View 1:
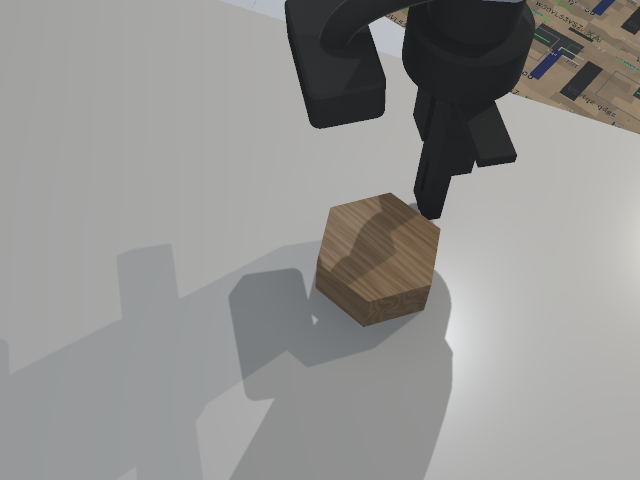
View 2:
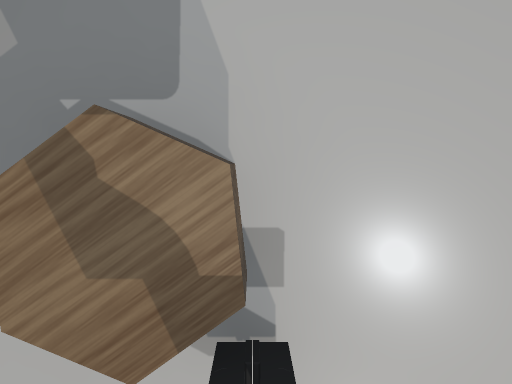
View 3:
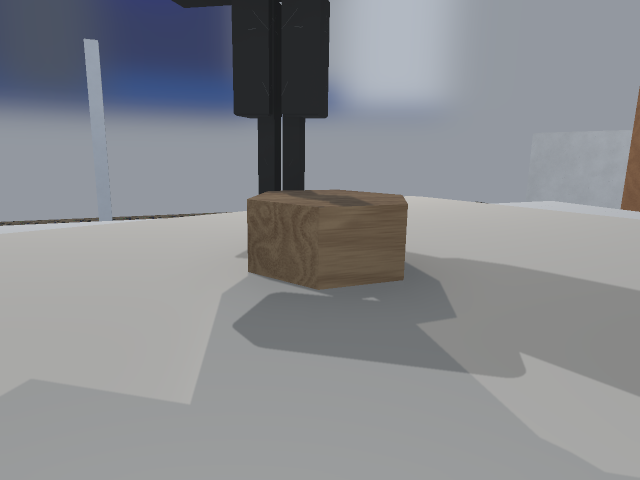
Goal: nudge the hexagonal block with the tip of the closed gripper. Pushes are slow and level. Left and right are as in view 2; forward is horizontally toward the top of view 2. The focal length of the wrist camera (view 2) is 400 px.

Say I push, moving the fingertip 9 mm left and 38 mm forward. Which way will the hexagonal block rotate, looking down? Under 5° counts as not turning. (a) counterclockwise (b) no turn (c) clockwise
a
